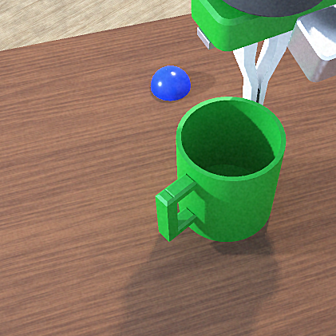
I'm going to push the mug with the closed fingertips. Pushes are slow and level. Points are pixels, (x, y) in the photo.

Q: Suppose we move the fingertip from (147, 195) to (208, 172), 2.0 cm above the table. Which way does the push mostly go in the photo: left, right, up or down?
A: right

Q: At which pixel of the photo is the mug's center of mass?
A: (221, 180)

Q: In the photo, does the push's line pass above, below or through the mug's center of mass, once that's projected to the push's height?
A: Above it

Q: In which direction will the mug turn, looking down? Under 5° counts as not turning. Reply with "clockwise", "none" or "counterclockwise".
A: clockwise
